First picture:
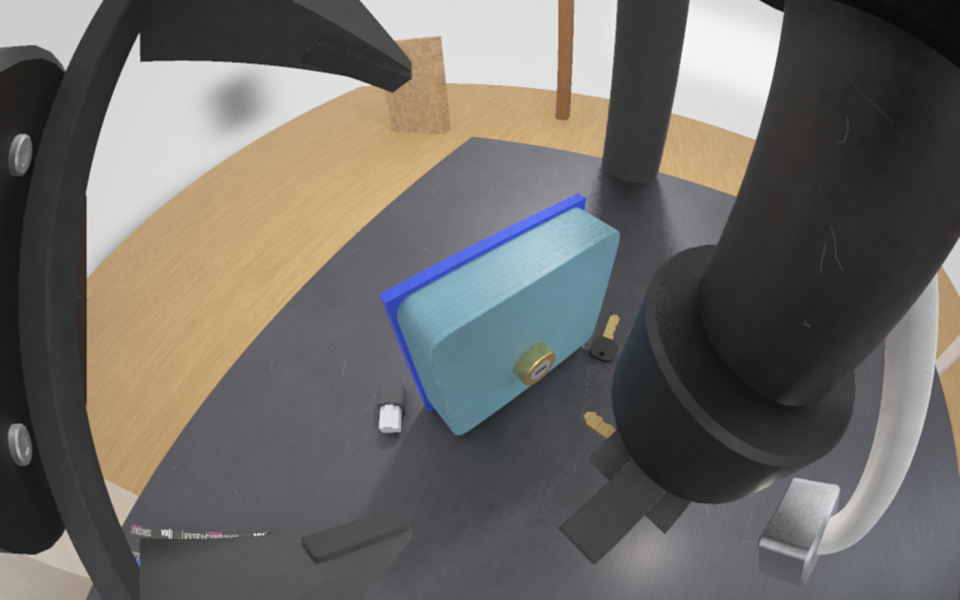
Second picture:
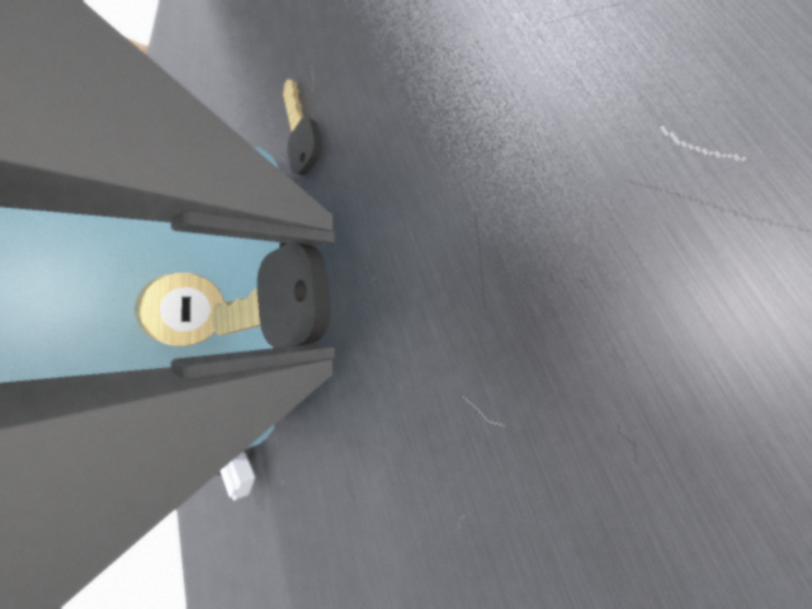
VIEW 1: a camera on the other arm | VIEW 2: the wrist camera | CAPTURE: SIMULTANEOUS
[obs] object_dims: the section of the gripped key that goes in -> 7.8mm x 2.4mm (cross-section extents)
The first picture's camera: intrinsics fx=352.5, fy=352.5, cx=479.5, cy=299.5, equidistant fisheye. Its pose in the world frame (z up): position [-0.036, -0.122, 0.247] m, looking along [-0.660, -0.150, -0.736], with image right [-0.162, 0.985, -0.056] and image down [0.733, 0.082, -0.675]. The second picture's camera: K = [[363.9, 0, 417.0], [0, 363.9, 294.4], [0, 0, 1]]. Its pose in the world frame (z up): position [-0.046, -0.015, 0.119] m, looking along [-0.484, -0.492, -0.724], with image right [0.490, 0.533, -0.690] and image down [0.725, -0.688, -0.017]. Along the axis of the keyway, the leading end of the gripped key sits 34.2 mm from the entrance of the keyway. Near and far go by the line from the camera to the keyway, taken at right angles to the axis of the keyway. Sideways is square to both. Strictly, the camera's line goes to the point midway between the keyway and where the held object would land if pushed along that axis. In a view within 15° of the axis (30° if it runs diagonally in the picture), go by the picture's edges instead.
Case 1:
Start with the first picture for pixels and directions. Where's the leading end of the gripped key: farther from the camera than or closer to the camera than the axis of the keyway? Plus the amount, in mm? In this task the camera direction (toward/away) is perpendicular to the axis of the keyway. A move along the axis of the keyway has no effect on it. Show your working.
The first picture: tip at [585, 414], keyway at [540, 369]
The second picture: tip at [216, 320], keyway at [186, 309]
Let g be the gap along the axis, d the offset away from the first picture's camera, and s the offset downward in the first picture
s ≈ 0.8 mm
In the first picture it looks 31.5 mm out along the axis: 0.94 g + 0.33 d = 31.5
In the second picture it looks 6.7 mm out along the axis: 0.24 g + 0.82 d + 0.52 s = 6.7
Solving: g = 34.3 mm, d = -2.4 mm
=> Closer, 2.4 mm
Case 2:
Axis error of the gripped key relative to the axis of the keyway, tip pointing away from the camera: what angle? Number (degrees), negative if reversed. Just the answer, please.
-9
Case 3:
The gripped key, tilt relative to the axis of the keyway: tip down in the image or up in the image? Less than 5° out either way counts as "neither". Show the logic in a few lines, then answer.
Tip at [585, 414]
10 mm back along its center line: [601, 426]
If it were straight, that would be at [599, 428]
The difference has a component of 2.7 px up in the image
At about 2.08 px/mm, that's 2.7 / 2.08 = 1.3 mm
Its rear end leans asin(1.3 / 10) = 7° that way, so its tip points down in the image
=> Down
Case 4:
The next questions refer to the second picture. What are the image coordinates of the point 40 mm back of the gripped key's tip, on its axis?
[311, 289]
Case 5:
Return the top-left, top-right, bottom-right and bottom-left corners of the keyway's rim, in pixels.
[181, 296], [191, 296], [190, 322], [180, 322]
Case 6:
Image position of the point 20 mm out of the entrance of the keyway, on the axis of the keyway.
[206, 311]
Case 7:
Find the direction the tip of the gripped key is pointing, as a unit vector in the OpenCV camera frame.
[-0.77, 0.18, 0.61]
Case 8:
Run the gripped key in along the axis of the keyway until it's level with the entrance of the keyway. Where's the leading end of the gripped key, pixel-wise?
[178, 315]
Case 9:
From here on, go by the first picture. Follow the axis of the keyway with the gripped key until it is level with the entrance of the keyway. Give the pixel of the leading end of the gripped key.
[538, 370]
